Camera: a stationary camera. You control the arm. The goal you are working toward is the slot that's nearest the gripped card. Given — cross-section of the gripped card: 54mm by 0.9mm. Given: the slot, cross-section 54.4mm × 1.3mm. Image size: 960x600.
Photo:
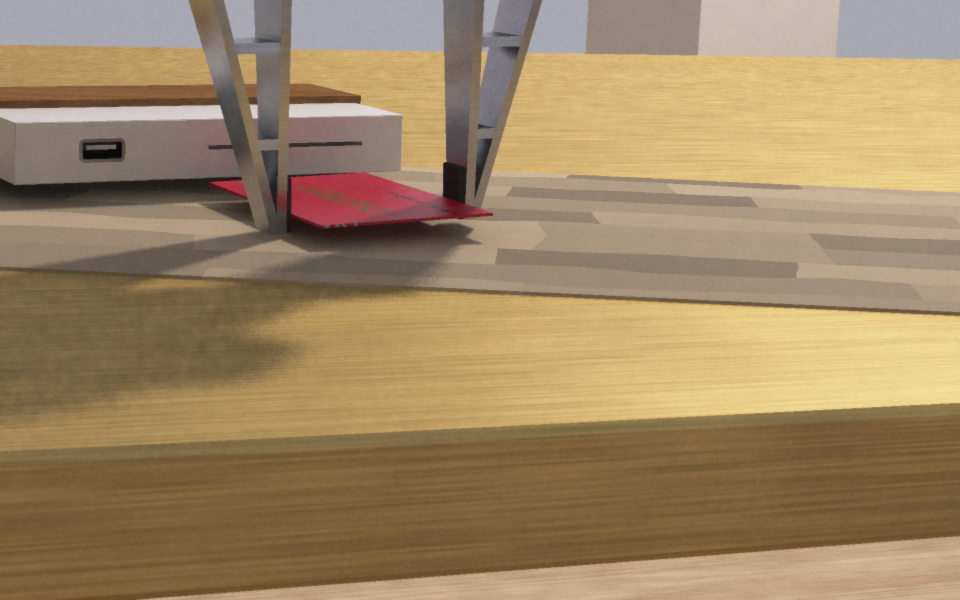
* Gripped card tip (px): [288, 178]
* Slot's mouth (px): [286, 145]
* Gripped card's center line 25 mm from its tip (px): [320, 189]
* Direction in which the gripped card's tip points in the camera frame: [-0.48, -0.19, 0.86]
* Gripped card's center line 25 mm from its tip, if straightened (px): [322, 190]

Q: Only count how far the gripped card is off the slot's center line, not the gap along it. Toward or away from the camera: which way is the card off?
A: Toward the camera

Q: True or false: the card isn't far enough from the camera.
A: True

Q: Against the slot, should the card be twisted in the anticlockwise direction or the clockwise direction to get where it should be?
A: clockwise

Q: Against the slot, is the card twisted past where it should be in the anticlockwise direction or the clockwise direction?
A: anticlockwise

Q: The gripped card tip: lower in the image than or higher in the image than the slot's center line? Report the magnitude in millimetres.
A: 10.0 mm lower

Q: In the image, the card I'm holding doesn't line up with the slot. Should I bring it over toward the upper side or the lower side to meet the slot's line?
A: upper

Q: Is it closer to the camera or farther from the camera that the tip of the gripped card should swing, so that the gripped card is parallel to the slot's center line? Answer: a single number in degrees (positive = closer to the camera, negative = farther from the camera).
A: 1
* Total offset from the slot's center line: 10.1 mm
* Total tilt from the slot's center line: 1°
